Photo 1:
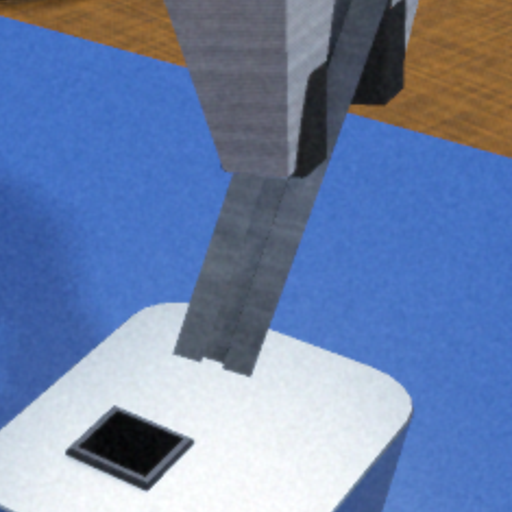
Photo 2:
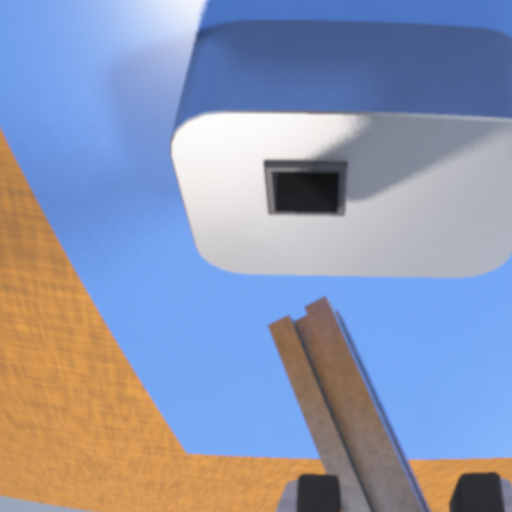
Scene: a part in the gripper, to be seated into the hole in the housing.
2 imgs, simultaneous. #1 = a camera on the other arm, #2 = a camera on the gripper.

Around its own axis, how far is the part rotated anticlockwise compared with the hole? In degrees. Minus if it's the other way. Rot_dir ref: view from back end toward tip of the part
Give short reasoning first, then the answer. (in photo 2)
Across its tip, its midline runs from (279, 335) to (334, 307)
Matched to the hole, that would run from (277, 331) to (336, 311)
So it's rolled about 19° anticlockwise
Answer: 19
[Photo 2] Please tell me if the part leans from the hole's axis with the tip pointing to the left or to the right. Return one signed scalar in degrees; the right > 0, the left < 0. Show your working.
Tip at (306, 321)
30 mm back along its center line: (381, 495)
If it were straight, that would be at (301, 509)
The difference has a component of 79.7 px to the right
At about 7.11 px/mm, that's 79.7 / 7.11 = 11.2 mm
Its back end leans asin(11.2 / 30) = 22° that way, so its tip points to the left
Answer: -22
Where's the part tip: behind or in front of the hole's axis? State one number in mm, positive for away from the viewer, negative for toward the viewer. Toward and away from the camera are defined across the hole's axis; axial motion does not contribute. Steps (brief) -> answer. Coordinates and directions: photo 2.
Photo 2: tip at (306, 321), hole at (305, 193)
Photo 1: tip at (214, 356), hole at (130, 442)
Let g be the gap along the axis, d the offset away from photo 2's camera, and s the offset to the right in photo 2
s ≈ 0.9 mm
In photo 2 it looks 20.3 mm out along the axis: 0.78 g + 0.63 d = 20.3
In photo 1 it looks 12.4 mm out along the axis: 0.78 g - 0.28 d + 0.55 s = 12.4
Solving: g = 18.6 mm, d = 9.2 mm
Answer: 9.2
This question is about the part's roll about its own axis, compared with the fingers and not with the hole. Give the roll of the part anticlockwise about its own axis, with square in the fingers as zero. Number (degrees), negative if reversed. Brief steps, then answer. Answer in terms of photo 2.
Across its tip, its midline runs from (279, 335) to (334, 307)
Square in the fingers, that would run from (277, 331) to (336, 311)
So it's rolled about 18° anticlockwise
Answer: 18
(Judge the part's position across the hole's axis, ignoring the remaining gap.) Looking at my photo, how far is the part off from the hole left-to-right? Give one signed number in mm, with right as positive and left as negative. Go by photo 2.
+0.9 mm
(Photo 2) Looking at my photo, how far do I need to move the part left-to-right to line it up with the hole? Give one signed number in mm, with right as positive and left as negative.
-0.9 mm
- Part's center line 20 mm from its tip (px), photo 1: (266, 205)
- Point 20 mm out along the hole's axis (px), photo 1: (148, 324)
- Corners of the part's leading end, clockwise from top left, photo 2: (267, 325), (325, 295), (343, 317), (290, 344)
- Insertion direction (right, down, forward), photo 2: [0.02, -0.85, 0.53]
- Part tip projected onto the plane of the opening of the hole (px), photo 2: (310, 226)
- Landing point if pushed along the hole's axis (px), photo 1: (192, 466)
